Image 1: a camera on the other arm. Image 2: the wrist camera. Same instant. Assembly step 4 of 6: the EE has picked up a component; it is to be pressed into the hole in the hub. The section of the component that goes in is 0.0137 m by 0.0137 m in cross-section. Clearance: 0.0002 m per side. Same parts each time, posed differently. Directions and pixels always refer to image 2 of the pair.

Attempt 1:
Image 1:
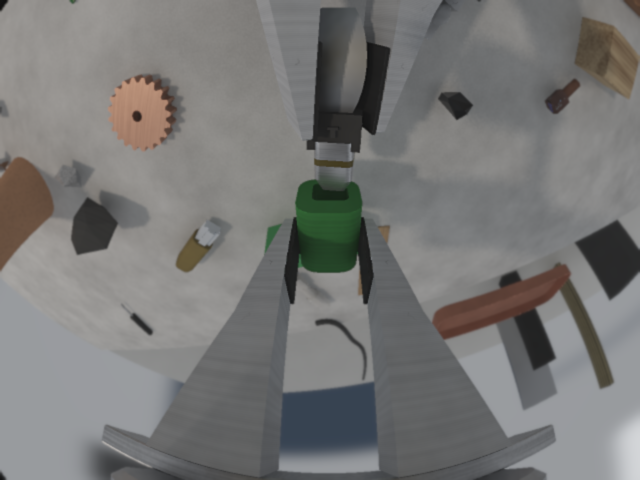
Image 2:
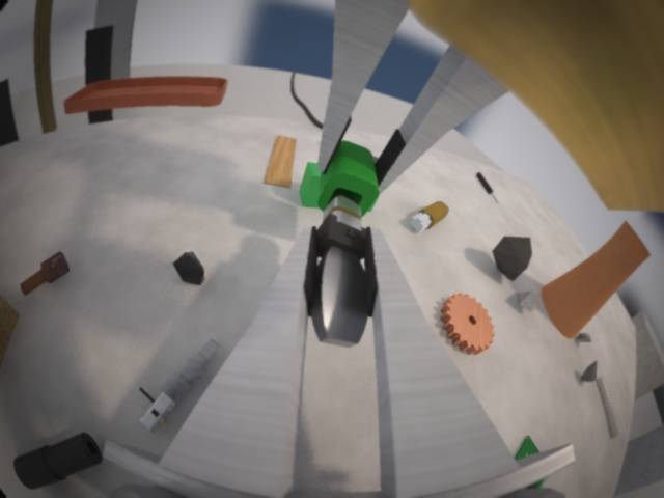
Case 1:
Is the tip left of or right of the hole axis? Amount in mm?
1.3 mm left
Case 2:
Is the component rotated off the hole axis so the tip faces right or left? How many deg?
0 degrees
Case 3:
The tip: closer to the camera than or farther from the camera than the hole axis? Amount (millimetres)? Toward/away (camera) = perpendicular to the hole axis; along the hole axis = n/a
1.0 mm closer
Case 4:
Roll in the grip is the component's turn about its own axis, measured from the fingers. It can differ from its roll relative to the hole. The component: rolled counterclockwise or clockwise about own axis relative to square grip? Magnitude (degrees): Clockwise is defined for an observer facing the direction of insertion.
31 degrees clockwise
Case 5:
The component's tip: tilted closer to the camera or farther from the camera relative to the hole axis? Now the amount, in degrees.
0 degrees

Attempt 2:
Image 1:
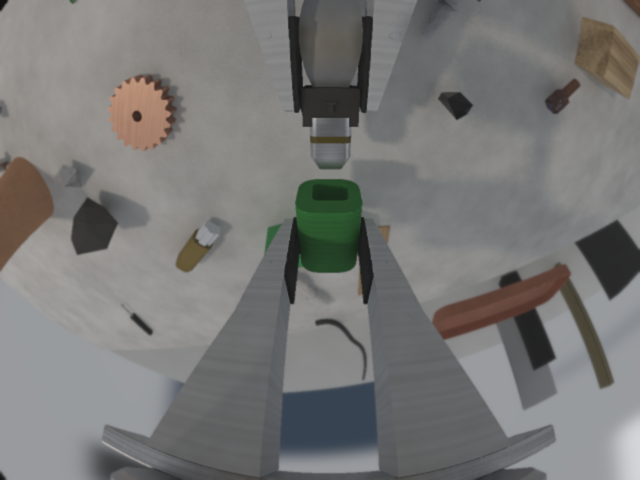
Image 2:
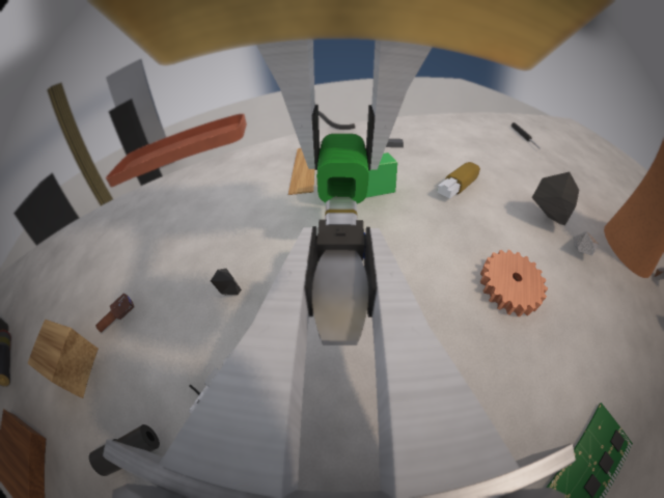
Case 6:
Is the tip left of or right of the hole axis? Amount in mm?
0.0 mm
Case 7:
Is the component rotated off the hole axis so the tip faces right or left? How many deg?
0 degrees
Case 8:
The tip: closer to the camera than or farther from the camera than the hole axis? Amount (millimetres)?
0.0 mm
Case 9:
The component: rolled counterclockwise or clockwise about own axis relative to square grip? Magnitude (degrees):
0 degrees
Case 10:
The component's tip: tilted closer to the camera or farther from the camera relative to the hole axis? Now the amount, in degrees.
0 degrees

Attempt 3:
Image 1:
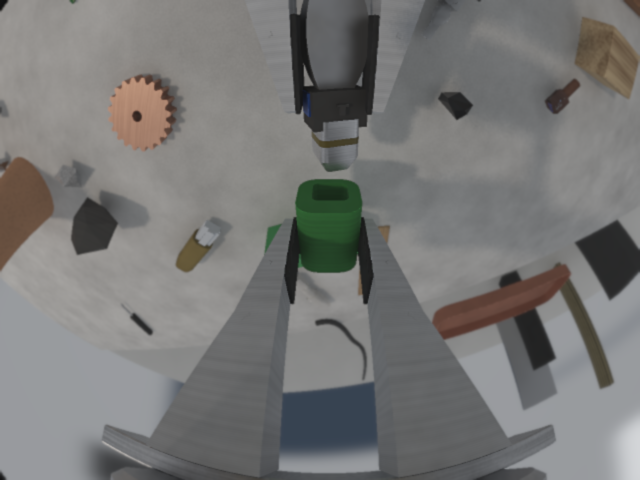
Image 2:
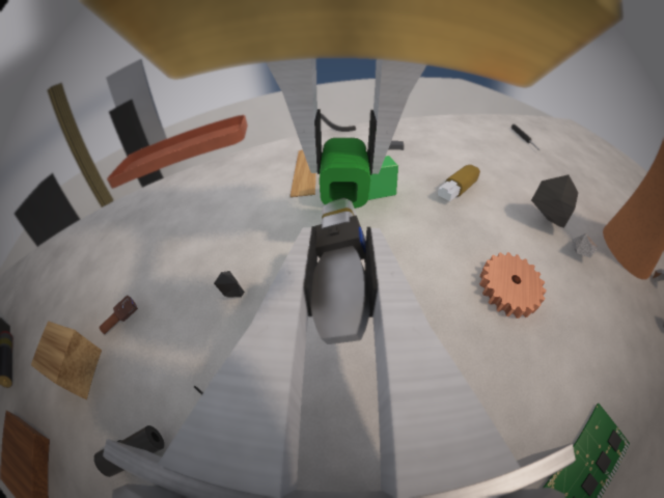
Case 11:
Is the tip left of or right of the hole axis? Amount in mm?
1.5 mm left
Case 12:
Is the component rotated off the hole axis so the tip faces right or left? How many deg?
1 degree left
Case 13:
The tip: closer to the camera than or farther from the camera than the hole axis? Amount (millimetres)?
0.8 mm closer
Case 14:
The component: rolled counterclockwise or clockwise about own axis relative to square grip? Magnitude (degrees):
19 degrees counterclockwise
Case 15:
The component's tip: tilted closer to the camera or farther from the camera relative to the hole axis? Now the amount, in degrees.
5 degrees farther

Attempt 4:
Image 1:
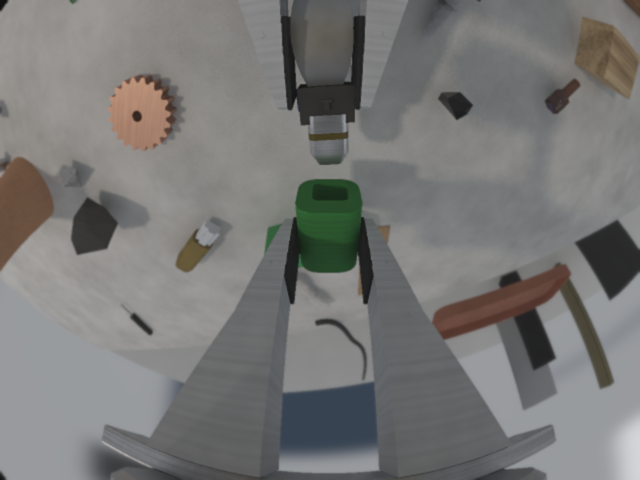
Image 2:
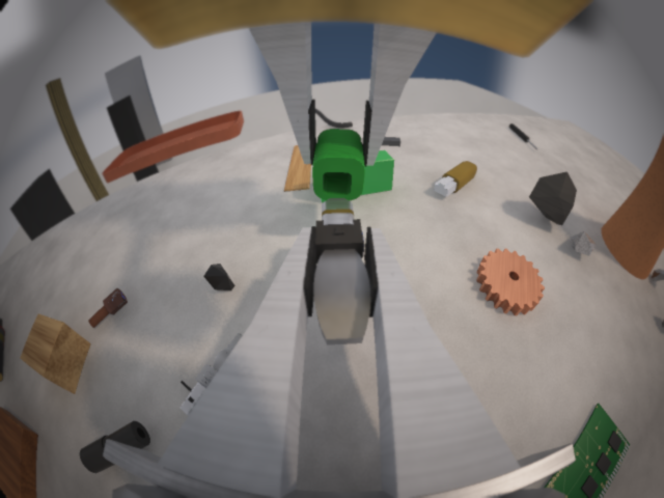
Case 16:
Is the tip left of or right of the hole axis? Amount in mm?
0.2 mm right
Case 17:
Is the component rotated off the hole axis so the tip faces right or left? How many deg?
3 degrees left
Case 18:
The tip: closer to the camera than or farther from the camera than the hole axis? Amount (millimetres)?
3.2 mm farther
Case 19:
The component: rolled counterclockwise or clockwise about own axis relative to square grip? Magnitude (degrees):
0 degrees
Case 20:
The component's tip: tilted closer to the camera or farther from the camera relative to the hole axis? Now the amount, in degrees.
2 degrees farther
